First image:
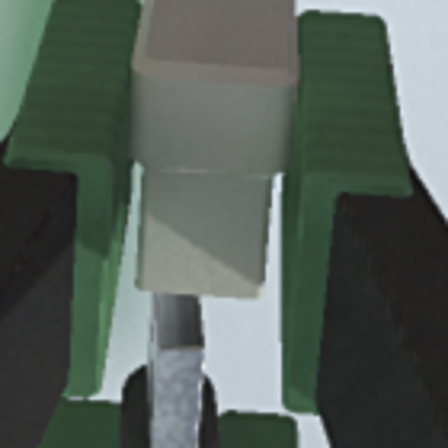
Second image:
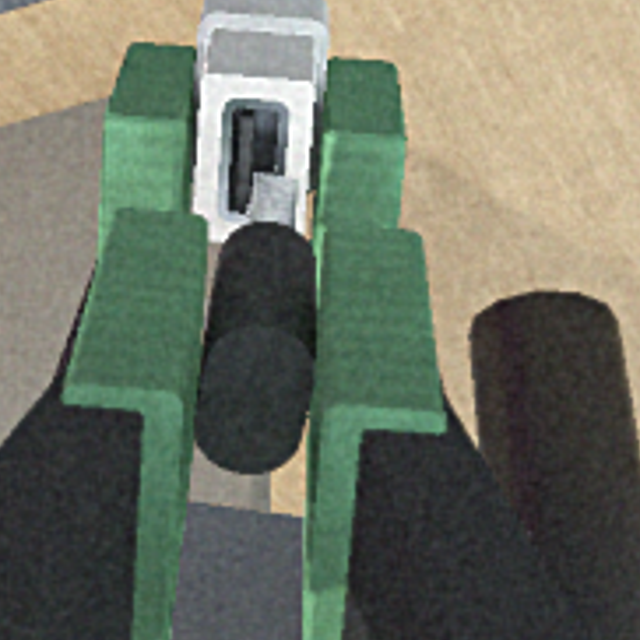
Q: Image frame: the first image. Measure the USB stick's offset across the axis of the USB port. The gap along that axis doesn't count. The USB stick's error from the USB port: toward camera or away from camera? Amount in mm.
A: Toward camera, 4.5 mm.
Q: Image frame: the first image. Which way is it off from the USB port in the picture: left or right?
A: Left
